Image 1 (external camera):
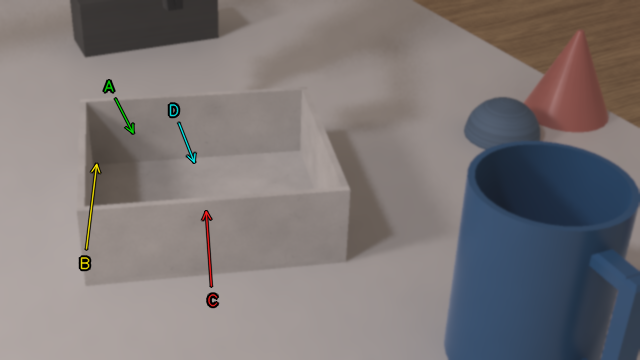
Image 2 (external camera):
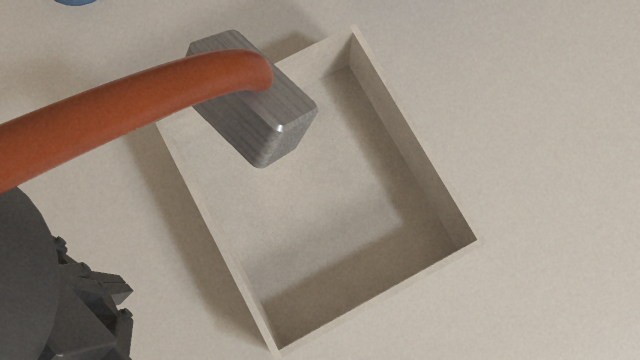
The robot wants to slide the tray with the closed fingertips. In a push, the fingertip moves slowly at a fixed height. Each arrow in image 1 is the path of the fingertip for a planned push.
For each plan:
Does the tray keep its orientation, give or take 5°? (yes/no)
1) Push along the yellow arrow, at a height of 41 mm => no
